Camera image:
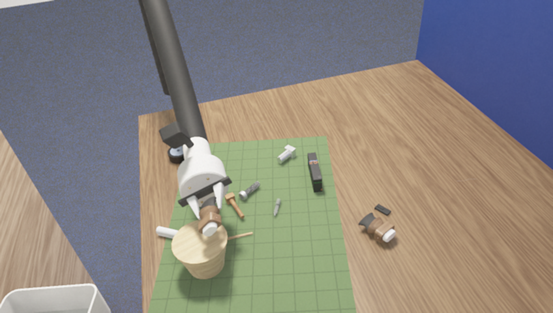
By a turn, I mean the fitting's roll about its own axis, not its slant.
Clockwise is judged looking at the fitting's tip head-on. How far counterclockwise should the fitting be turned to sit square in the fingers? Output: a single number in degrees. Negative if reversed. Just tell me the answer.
-28
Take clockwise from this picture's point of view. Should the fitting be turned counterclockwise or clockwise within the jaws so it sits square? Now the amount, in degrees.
clockwise, 28°
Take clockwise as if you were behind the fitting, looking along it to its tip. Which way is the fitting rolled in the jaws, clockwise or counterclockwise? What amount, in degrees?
clockwise, 28°
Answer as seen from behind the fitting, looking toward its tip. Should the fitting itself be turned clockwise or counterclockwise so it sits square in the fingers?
counterclockwise
